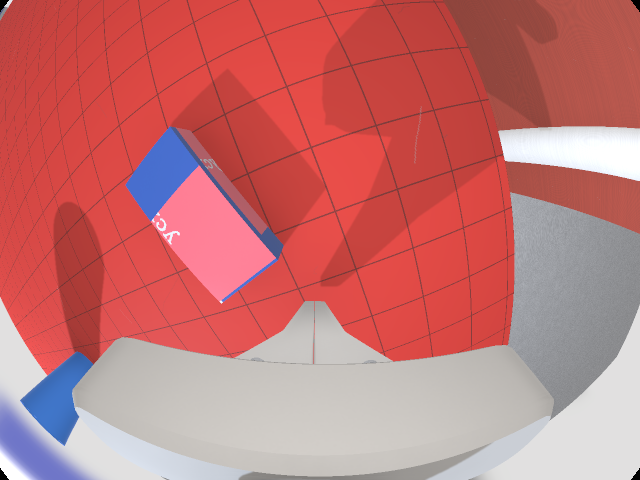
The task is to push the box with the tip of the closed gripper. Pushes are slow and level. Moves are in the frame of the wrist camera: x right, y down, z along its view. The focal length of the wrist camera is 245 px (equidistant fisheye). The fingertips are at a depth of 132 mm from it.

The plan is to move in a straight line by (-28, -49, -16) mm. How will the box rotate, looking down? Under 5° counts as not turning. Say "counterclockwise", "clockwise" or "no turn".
counterclockwise
